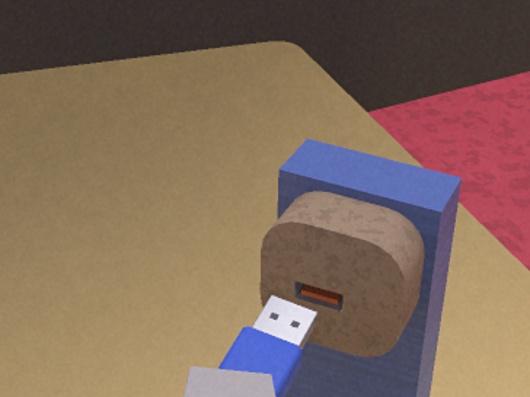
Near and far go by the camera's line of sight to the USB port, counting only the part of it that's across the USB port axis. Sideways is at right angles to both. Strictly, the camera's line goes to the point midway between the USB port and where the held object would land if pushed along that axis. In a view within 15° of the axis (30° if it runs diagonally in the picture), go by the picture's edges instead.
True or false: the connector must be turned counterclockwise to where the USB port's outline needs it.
True
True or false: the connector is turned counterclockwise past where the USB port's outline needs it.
False
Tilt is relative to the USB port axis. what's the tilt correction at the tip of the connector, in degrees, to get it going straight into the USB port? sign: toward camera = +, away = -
-10°
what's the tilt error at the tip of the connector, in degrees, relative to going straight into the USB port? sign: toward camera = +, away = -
+10°
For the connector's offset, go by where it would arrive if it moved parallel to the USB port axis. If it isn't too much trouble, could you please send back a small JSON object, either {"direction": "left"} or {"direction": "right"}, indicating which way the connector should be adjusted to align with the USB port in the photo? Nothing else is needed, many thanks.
{"direction": "right"}
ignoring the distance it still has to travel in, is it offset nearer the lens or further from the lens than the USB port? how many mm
nearer the lens, 0.8 mm
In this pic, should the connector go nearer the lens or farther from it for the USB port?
Farther
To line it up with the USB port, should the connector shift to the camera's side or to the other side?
the other side
